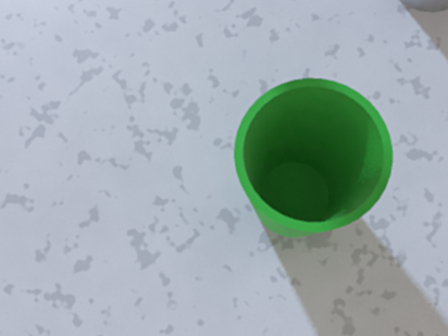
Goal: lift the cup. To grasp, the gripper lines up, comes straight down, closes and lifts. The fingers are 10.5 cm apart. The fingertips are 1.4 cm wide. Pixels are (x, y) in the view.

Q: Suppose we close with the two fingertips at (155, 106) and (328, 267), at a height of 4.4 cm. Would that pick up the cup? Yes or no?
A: No
